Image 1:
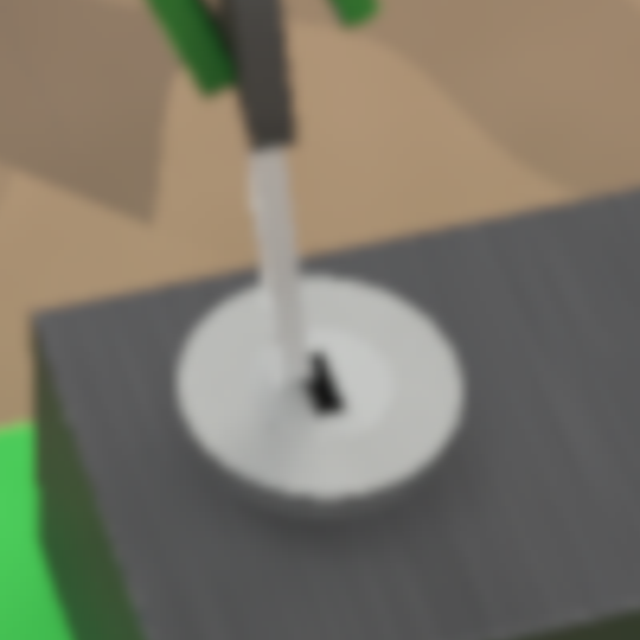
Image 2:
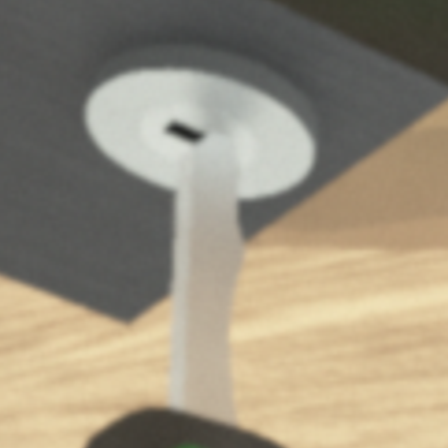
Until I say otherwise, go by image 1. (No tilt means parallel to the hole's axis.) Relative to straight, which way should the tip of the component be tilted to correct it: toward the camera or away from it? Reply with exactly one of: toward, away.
away
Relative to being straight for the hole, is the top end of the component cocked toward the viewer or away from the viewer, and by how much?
Away from the viewer, 5.2°
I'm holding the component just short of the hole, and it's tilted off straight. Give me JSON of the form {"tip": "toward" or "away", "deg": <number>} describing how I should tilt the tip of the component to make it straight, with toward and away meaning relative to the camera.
{"tip": "away", "deg": 5.2}
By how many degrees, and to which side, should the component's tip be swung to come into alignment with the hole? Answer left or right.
8.5 degrees, left
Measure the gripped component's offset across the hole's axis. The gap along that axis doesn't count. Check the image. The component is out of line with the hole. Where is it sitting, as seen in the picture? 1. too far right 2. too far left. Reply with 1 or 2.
2
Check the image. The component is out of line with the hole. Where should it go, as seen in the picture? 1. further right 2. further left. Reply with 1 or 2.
1
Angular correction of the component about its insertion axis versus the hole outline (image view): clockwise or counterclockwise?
counterclockwise
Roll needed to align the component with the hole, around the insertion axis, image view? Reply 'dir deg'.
ccw 8.4
